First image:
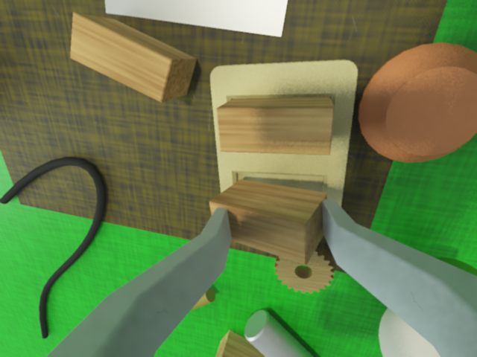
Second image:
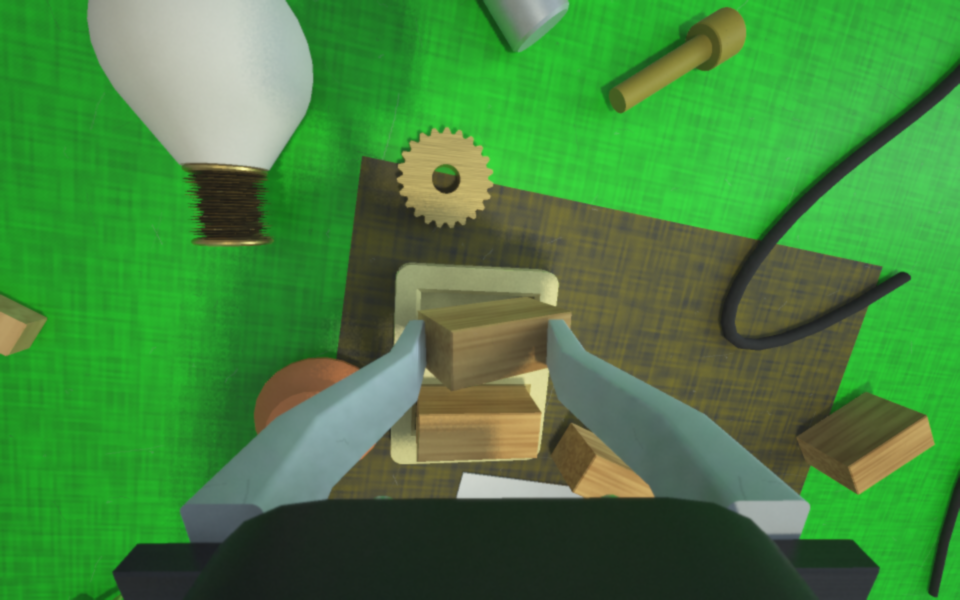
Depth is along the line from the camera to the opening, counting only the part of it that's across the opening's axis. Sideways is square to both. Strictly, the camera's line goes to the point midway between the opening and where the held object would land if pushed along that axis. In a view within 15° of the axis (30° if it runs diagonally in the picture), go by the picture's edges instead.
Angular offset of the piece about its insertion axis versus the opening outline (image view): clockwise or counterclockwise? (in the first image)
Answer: counterclockwise
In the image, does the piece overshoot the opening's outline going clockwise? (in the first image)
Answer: No.
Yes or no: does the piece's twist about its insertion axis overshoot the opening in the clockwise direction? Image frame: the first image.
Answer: No
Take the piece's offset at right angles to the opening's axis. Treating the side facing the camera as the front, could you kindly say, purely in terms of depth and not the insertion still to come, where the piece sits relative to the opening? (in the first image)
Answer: In front of it
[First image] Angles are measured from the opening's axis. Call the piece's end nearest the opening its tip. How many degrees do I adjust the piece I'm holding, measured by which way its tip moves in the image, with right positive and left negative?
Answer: -20°
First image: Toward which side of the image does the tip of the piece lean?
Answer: Right
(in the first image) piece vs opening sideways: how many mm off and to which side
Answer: 3.1 mm, right
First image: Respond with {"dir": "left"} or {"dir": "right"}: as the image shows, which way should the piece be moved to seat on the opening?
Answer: {"dir": "left"}
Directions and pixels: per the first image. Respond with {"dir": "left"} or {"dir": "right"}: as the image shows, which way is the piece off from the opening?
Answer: {"dir": "right"}
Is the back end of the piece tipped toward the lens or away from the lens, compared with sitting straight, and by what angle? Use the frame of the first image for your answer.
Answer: Away from the lens, 4°
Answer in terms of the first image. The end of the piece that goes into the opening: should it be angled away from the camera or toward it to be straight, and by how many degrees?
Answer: Away from the camera, 4°
